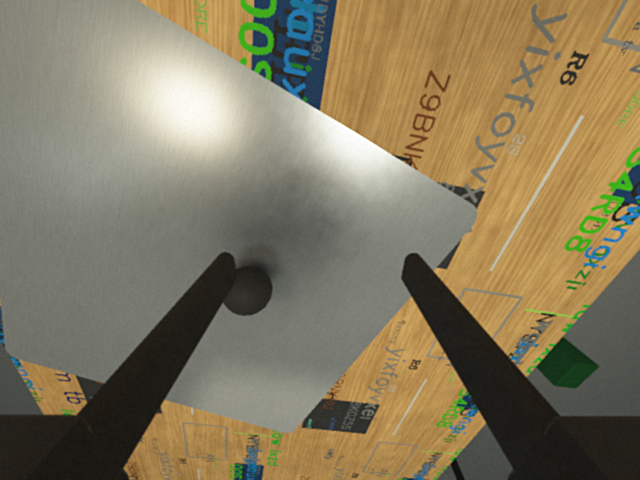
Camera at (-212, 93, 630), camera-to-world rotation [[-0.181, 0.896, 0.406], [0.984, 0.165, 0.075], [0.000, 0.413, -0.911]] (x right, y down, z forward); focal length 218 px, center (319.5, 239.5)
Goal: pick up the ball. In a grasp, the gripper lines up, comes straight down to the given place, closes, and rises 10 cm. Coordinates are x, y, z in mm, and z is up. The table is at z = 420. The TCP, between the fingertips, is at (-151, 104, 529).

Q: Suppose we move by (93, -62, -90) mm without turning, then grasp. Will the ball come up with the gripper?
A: Yes.
